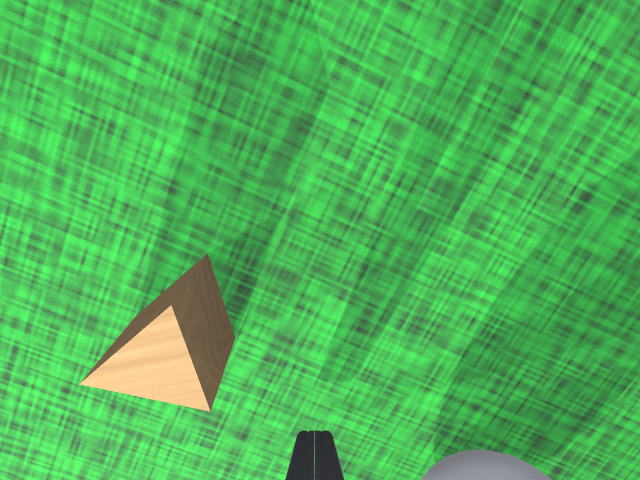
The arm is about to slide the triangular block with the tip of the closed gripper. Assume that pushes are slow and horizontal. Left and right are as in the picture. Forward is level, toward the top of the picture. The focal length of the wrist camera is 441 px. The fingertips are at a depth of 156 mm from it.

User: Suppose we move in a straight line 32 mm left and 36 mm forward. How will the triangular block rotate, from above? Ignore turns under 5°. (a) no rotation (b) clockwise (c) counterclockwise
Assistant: a
